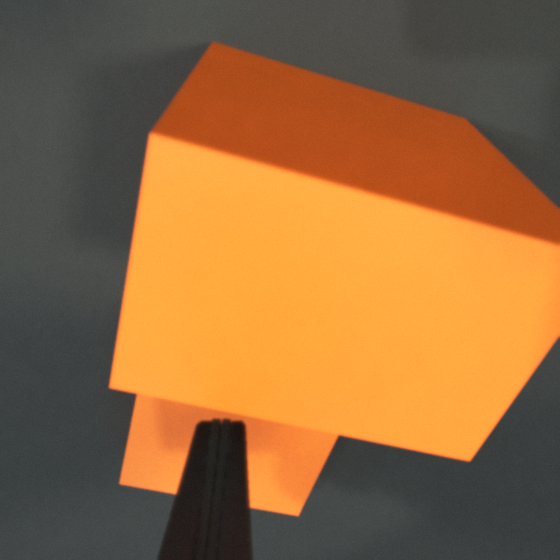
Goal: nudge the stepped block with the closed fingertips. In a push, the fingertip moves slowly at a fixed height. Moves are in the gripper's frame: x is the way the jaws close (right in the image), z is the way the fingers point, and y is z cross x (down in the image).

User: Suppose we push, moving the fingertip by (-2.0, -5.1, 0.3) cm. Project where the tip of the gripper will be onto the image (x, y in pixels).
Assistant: (60, 171)

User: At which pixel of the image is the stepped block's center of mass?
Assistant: (290, 295)

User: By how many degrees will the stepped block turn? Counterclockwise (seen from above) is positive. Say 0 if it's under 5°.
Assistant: -22

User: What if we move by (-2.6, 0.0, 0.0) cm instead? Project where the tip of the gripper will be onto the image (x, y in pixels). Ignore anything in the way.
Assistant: (85, 430)

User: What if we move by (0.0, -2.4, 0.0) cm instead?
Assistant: (215, 338)
